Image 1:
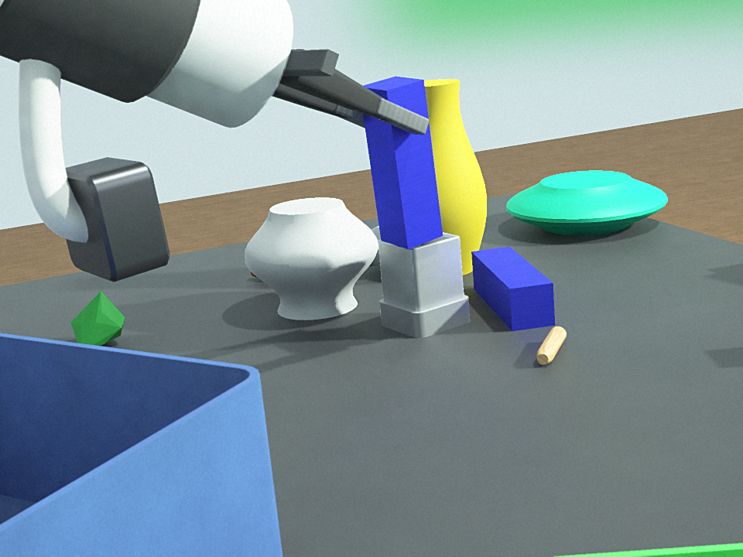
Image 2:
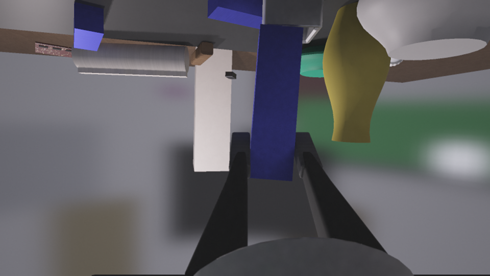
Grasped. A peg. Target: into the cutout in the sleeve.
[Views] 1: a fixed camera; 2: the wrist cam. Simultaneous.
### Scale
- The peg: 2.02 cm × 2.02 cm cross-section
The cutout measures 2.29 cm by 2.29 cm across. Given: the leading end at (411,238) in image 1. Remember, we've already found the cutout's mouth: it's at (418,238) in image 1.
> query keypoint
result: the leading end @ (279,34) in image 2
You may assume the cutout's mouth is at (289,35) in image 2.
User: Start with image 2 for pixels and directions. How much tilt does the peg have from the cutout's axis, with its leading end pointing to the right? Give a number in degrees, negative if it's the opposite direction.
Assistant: +2
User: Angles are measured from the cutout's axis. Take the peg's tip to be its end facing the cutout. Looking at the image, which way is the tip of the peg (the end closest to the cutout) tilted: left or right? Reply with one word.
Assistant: right
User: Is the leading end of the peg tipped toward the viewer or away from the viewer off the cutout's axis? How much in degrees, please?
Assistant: 6° away
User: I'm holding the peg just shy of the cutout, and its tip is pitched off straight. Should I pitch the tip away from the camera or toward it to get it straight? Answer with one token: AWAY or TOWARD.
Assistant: TOWARD
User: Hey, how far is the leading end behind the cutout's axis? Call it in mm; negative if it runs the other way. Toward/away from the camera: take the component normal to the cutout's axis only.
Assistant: -9.3
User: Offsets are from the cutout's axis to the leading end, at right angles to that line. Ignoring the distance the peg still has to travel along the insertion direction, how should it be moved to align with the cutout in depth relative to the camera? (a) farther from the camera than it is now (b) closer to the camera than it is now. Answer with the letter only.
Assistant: a
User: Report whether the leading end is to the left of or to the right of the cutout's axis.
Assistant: left
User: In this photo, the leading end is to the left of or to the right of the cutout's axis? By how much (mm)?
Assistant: 5.2 mm left
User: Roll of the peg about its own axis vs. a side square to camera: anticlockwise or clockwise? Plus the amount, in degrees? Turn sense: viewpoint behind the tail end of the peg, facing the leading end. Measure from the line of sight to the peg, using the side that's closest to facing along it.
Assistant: 6° clockwise
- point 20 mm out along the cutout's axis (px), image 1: (415,196)
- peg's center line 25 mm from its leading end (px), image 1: (404,185)
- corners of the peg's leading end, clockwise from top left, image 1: (381,240), (415,227), (443,235), (408,249)
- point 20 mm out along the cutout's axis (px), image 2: (287,72)
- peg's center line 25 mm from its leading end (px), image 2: (275,83)
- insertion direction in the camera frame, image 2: [0.03, -1.00, -0.07]
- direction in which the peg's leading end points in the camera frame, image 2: [0.08, -1.00, 0.03]
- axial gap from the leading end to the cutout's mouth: 2.8 mm
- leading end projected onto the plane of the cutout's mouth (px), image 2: (279,29)
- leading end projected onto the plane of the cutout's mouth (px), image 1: (412,244)
